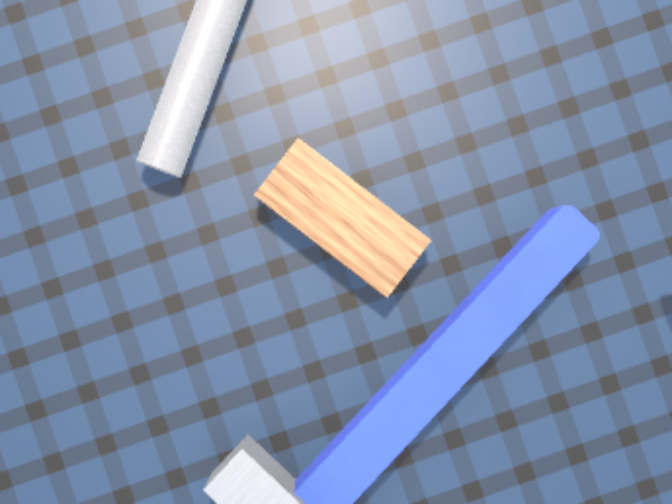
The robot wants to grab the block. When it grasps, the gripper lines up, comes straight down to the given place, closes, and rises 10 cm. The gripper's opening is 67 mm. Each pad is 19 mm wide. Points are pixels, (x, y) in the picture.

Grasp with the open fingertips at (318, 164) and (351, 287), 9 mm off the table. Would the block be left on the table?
Yes
